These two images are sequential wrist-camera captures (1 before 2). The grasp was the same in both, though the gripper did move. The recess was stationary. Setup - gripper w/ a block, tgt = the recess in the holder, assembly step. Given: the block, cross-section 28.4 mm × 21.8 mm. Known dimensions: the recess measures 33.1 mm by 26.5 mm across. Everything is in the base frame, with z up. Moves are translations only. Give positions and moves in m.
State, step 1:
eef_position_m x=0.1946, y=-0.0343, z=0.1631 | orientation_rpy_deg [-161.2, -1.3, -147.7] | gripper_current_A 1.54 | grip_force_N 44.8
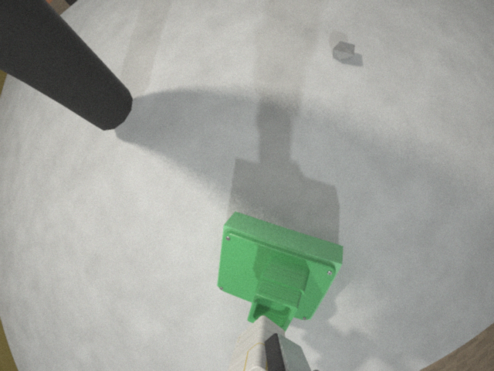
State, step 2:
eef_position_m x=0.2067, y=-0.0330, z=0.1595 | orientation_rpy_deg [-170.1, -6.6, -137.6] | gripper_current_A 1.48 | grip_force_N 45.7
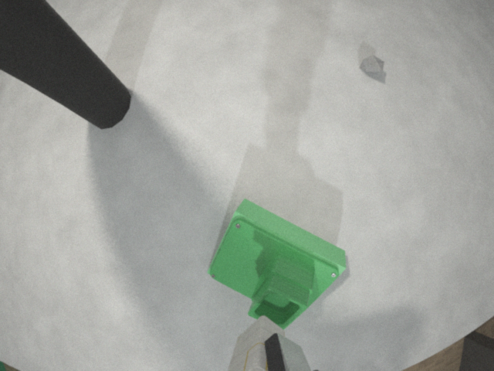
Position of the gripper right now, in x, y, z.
x=0.2067, y=-0.0330, z=0.1595
